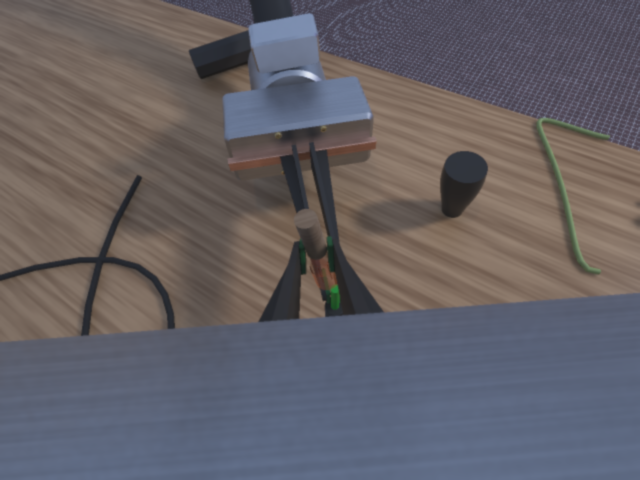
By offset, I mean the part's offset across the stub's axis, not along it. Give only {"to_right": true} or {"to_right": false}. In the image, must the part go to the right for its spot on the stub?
{"to_right": true}

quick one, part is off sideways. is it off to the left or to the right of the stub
to the left

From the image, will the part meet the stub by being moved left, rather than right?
No

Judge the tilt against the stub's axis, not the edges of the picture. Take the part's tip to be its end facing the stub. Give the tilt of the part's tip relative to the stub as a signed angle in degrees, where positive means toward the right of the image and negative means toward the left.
+8°
